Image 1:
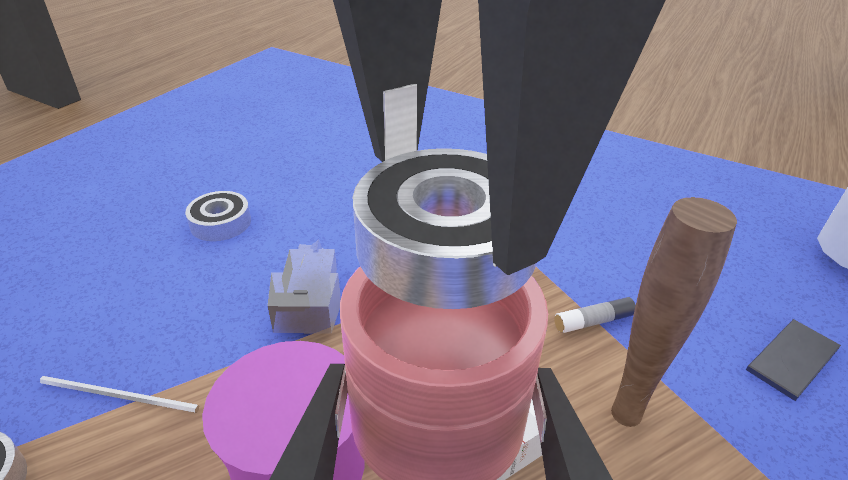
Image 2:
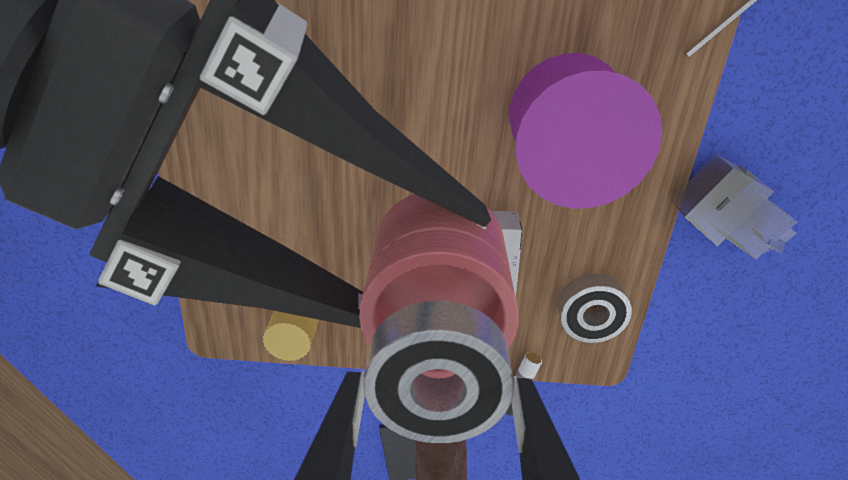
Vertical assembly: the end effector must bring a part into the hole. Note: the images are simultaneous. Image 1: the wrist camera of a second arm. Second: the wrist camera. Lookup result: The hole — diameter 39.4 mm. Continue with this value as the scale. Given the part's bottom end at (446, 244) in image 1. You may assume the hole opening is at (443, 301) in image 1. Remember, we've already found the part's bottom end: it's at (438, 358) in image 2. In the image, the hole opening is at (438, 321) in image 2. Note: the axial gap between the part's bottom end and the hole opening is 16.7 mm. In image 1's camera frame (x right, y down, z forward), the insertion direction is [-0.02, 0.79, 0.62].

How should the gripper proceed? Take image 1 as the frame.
It's lined up and straight, so slide it straight in.
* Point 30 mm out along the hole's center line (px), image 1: (449, 192)
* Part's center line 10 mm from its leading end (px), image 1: (448, 206)
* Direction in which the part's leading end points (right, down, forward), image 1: [-0.02, 0.79, 0.62]
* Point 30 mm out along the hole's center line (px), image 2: (438, 392)
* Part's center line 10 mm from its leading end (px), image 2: (438, 383)
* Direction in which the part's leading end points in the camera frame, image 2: [0.03, -0.48, 0.88]
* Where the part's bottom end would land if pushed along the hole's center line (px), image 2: (438, 321)
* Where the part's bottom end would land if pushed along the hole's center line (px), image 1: (443, 301)
